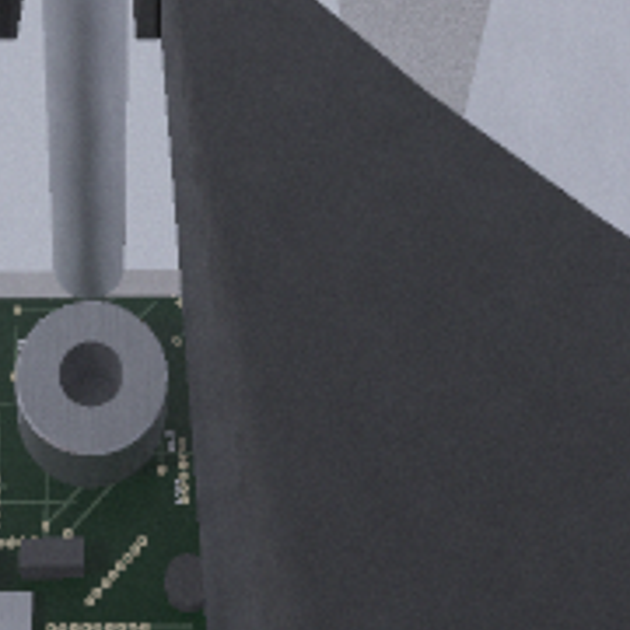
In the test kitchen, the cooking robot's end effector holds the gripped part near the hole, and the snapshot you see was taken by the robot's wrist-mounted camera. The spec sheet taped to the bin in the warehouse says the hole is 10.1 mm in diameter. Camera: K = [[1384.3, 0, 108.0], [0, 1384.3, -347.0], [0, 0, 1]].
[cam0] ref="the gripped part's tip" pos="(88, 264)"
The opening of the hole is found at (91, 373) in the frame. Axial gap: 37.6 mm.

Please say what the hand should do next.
Move the gripped part 3.9 mm farther from the camera. Then push it straight in.
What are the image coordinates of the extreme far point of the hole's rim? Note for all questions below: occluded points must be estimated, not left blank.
(90, 341)
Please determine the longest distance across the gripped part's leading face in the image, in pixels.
72
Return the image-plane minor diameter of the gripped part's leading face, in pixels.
67
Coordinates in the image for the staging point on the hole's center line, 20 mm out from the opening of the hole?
(90, 305)
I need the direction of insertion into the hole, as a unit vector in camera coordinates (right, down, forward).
[0.00, 0.81, 0.59]
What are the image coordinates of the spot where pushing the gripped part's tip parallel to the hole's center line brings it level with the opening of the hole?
(91, 399)
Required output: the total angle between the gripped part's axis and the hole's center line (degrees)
0.0
